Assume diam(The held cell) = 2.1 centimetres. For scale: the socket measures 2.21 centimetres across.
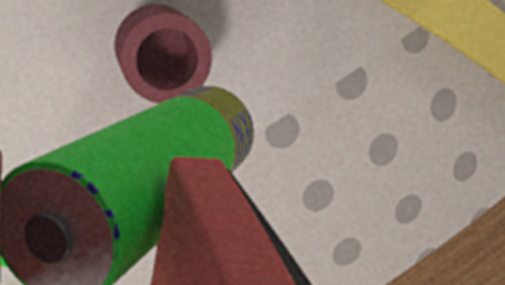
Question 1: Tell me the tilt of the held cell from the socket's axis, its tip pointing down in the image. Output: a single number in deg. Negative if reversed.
3
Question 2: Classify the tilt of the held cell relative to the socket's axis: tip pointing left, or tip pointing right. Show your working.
Tip at (211, 130)
50 mm back along its center line: (117, 193)
If it were straight, that would be at (282, 237)
The difference has a component of 159.3 px left
At about 5.98 px/mm, that's 159.3 / 5.98 = 26.6 mm
Its rear end leans asin(26.6 / 50) = 32° that way, so its tip points right
Answer: right
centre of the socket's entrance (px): (167, 59)
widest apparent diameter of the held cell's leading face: 90 px
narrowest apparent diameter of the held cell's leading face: 82 px
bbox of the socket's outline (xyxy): [135, 28, 198, 90]
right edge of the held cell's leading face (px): (254, 138)
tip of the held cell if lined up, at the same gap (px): (219, 127)
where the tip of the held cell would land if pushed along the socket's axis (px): (161, 61)
